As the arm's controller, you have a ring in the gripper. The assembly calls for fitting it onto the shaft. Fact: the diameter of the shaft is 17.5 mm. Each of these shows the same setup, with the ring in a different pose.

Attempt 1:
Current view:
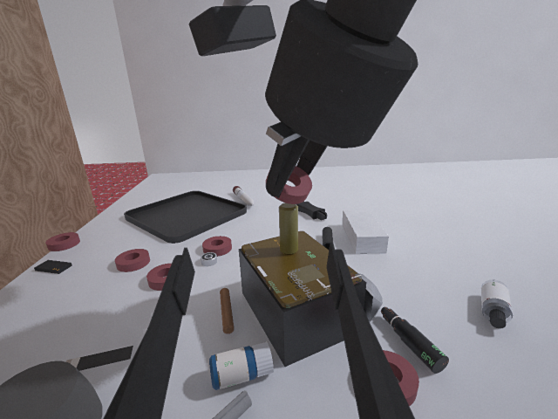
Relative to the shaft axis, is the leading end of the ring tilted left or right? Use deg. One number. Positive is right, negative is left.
-19
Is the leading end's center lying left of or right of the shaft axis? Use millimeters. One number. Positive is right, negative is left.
-1.0
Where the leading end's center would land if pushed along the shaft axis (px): (287, 204)
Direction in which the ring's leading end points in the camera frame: [-0.30, 0.64, 0.71]

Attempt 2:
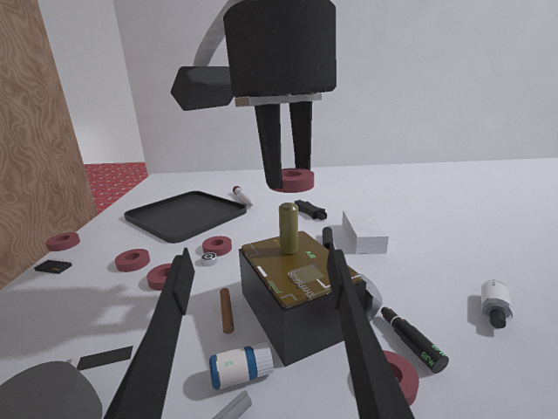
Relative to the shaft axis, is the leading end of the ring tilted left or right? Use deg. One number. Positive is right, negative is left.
0
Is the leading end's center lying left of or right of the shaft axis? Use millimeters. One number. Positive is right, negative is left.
2.7
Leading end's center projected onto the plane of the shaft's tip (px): (291, 205)
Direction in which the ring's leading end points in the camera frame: [0.02, 0.93, 0.38]

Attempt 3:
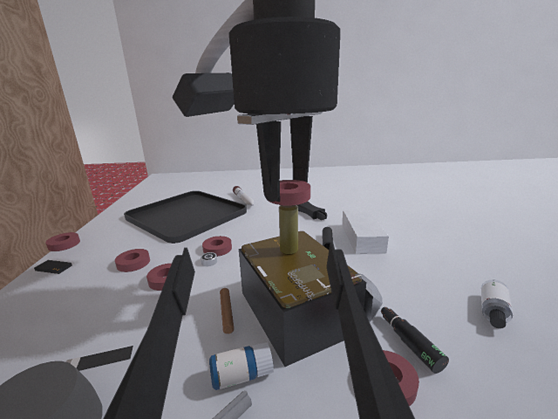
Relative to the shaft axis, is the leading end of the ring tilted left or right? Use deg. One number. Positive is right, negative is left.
0
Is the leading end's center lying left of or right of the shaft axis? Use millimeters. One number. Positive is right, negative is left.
0.0
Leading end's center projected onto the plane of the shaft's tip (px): (288, 205)
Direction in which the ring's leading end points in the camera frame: [0.02, 0.93, 0.38]

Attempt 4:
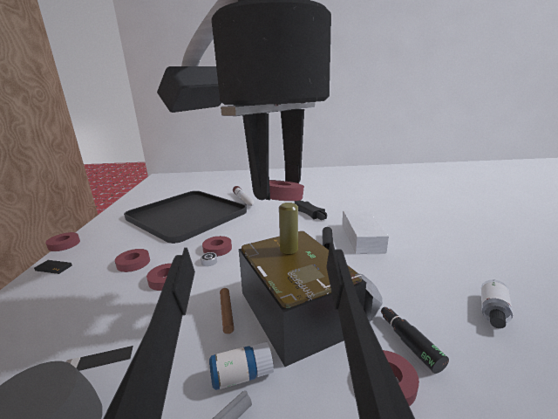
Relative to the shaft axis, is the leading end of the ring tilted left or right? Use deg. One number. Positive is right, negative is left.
-7
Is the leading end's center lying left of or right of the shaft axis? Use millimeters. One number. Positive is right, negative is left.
-7.9
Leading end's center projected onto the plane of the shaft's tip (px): (279, 211)
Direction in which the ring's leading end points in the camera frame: [-0.10, 0.97, 0.23]

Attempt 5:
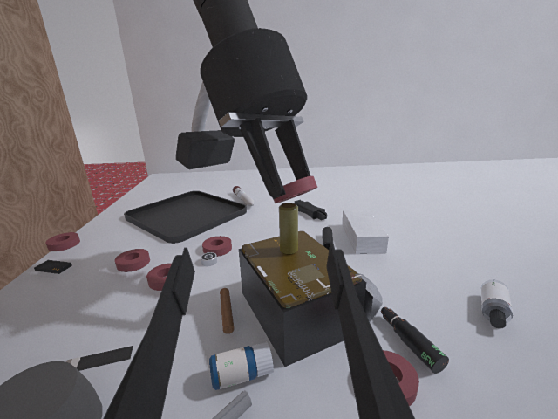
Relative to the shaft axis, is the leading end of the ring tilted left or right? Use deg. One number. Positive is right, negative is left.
20
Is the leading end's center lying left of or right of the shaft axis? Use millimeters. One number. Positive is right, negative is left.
7.1
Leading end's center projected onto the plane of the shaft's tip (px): (296, 207)
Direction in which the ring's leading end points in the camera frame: [0.35, 0.94, -0.03]

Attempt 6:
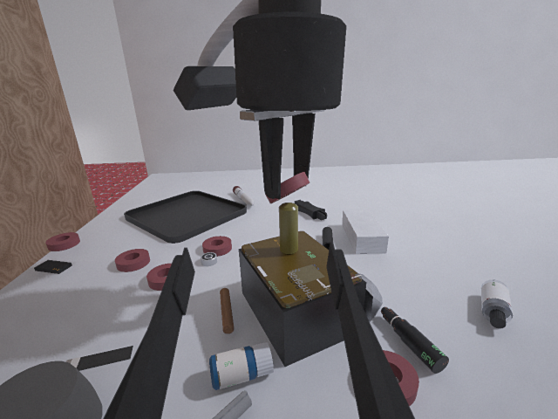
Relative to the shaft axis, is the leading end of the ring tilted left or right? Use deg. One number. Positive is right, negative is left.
27
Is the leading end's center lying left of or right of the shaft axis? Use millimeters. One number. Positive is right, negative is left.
1.8
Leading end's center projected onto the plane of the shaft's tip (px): (290, 205)
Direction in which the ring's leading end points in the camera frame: [0.47, 0.88, -0.01]

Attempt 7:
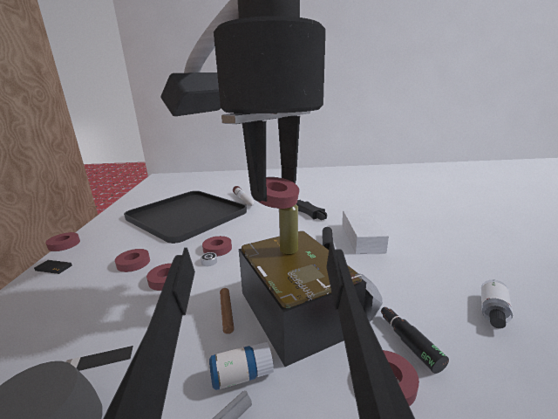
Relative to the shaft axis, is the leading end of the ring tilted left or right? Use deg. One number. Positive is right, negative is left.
-10
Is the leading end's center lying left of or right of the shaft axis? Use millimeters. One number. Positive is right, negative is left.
-11.2
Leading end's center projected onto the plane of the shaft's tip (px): (275, 205)
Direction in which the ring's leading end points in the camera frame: [-0.14, 0.85, 0.50]

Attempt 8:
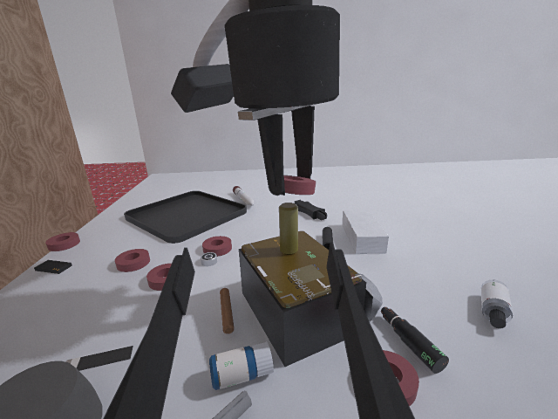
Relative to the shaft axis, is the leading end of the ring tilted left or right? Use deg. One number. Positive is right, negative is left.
-8
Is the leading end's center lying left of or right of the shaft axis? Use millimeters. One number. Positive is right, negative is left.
3.5
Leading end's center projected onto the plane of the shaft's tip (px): (292, 204)
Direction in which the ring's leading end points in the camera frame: [-0.12, 0.97, 0.23]
